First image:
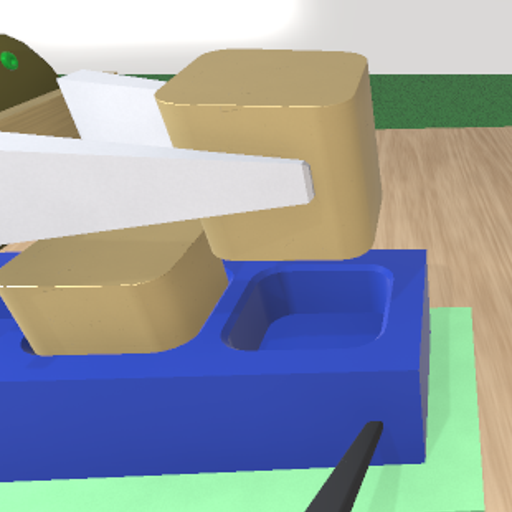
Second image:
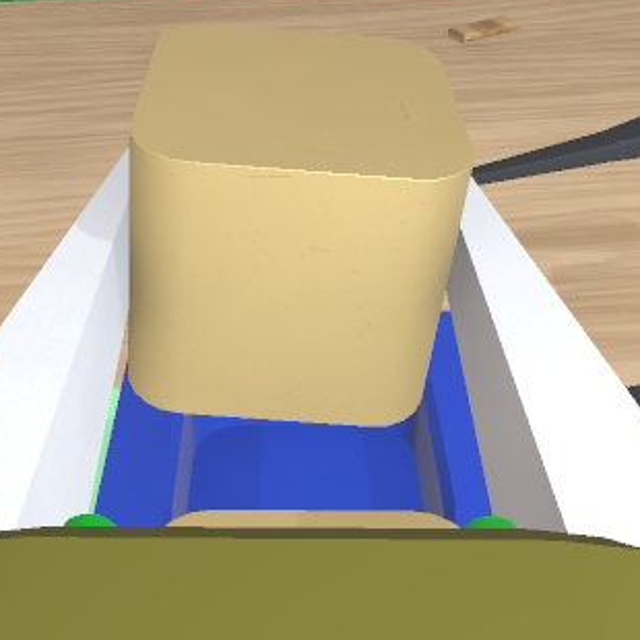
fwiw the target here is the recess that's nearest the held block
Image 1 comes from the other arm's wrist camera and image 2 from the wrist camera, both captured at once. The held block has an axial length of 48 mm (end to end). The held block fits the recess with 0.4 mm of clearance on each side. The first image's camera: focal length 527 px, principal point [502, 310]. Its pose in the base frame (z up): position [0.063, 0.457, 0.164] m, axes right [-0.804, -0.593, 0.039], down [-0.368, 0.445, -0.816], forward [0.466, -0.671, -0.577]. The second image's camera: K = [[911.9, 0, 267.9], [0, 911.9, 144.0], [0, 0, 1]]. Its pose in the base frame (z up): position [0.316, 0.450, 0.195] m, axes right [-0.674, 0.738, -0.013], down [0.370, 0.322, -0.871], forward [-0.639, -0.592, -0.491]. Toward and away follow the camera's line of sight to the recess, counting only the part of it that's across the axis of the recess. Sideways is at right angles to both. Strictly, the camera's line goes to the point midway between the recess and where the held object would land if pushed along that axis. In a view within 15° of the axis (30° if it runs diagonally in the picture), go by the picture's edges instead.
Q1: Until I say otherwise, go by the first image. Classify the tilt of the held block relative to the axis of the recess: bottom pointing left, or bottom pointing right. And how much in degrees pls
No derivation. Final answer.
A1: Right, 2°

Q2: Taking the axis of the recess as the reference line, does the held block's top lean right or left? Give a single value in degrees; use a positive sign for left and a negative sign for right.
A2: 2
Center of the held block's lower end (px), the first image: [304, 218]
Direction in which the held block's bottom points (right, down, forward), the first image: [-0.05, 0.76, 0.65]

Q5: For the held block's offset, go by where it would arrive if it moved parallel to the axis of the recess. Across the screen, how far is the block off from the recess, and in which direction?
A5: 2 mm to the right

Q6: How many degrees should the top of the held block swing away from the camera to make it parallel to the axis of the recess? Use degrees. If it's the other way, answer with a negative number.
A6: 5

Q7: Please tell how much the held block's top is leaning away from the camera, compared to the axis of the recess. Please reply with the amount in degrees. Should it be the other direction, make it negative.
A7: -5
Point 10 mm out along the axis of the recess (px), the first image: [310, 279]
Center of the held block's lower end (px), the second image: [276, 318]

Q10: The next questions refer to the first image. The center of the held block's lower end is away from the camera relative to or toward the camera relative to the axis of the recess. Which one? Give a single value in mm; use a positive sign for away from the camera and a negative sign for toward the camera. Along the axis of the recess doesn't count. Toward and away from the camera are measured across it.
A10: 5

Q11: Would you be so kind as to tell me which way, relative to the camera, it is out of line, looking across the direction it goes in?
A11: Away from the camera
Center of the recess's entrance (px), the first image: [314, 302]
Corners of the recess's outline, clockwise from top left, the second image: [191, 351], [417, 351], [453, 551], [164, 549]
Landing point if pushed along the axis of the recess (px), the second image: [277, 437]
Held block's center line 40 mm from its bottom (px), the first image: [278, 102]
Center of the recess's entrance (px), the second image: [306, 438]
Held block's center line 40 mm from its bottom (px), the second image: [296, 133]
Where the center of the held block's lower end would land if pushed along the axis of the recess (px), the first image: [318, 293]
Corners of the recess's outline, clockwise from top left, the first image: [262, 267], [390, 266], [377, 343], [217, 347]
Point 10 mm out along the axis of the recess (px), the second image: [306, 403]
